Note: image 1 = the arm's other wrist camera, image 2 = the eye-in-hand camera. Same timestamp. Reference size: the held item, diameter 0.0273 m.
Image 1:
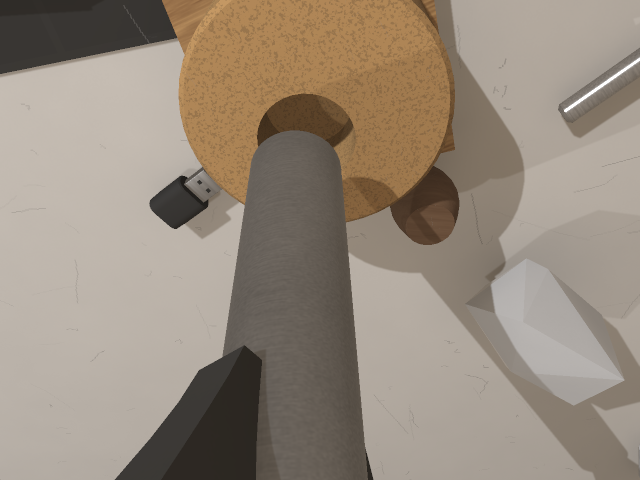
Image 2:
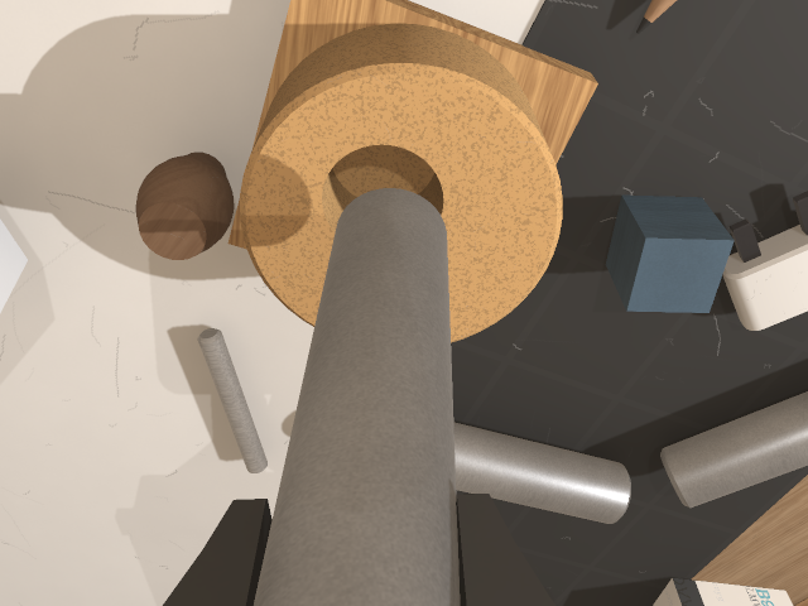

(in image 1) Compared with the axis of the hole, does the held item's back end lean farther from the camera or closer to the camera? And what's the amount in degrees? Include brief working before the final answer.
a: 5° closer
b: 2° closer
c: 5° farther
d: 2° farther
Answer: Tip at [296, 167]
50 mm back along its center line: [292, 279]
If it were straight, that would be at [287, 274]
The difference has a component of 5.0 px farther from the camera
At about 3.23 px/mm, that's 5.0 / 3.23 = 1.5 mm
Its back end leans asin(1.5 / 50) = 2° that way, so its tip points closer to the camera
Final answer: d
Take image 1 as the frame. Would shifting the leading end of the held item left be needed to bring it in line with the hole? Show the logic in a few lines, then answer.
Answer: Tip at [296, 167], hole at [306, 140]
Gap along the axis ≈ 20.2 mm
Pushed straight in, it lands at [298, 137]
Its miss has a component of 8.3 px left
Scale that way ≈ 3.01 px/mm
Offset = 8.3 / 3.01 = 2.8 mm
Final answer: no
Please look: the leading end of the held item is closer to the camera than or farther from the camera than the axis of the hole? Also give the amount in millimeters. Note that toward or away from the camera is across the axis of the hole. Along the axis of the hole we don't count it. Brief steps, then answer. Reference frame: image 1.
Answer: Image 1: tip at [296, 167], hole at [306, 140]
Image 2: tip at [391, 234], hole at [382, 202]
Let g be the gap along the axis, d the offset away from image 1's camera, and s the offset to the right in image 1
s ≈ -2.7 mm
In image 1 it looks 8.3 mm out along the axis: 0.45 g + 0.89 d + 0.01 s = 8.3
In image 2 it looks 7.8 mm out along the axis: 0.46 g - 0.54 d + 0.71 s = 7.8
Solving: g = 20.1 mm, d = -0.8 mm
Final answer: closer, 0.8 mm
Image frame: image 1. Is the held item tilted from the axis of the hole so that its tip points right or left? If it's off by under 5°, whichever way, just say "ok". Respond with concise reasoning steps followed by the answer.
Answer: Tip at [296, 167]
50 mm back along its center line: [292, 279]
If it were straight, that would be at [287, 274]
The difference has a component of 5.3 px right
At about 4.26 px/mm, that's 5.3 / 4.26 = 1.2 mm
Its back end leans asin(1.2 / 50) = 1° that way, so its tip points left
Final answer: ok
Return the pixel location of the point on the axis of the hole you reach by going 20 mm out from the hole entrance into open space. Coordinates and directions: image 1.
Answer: [304, 170]
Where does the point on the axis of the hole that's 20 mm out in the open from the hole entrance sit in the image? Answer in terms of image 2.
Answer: [381, 239]
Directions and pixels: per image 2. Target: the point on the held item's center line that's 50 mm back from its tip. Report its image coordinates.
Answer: [379, 365]
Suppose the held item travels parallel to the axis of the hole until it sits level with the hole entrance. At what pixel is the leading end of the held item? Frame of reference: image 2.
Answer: [392, 197]
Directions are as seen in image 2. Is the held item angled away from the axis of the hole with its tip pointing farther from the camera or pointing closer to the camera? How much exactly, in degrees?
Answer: 0°
